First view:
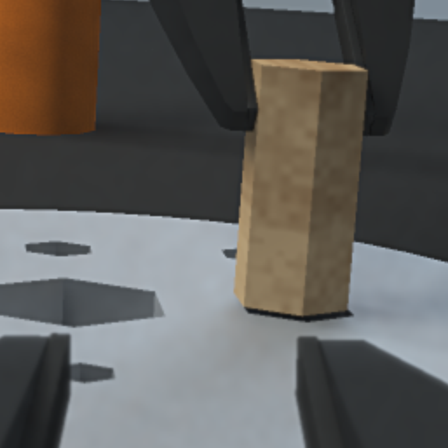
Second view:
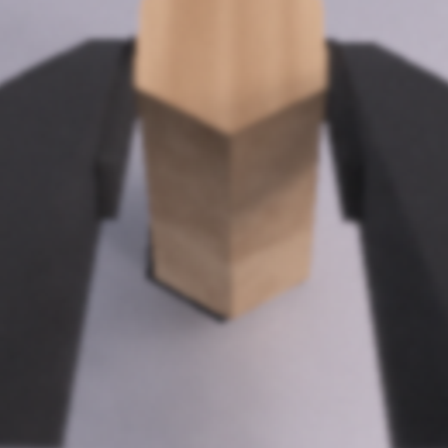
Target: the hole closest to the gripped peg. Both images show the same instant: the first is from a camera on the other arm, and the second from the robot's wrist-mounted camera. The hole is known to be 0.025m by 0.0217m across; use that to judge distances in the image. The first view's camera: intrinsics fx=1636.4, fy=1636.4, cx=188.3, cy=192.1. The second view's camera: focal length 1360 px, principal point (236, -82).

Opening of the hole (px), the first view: (295, 307)
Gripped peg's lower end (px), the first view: (289, 301)
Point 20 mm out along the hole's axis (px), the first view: (302, 210)
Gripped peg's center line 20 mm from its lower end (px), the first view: (297, 204)
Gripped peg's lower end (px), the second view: (233, 237)
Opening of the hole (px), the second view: (224, 240)
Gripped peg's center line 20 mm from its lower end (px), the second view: (232, 165)
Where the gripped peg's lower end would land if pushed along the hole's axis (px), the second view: (233, 241)
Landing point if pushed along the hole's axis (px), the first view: (289, 307)

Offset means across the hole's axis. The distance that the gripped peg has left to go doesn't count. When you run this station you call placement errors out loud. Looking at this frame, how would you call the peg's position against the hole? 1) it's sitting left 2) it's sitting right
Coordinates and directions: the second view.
2

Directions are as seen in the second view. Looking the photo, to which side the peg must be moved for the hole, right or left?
Left

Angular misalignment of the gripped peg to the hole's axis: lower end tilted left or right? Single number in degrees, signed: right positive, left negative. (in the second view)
1

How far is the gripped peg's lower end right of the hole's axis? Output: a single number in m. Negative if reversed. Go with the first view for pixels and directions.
-0.001
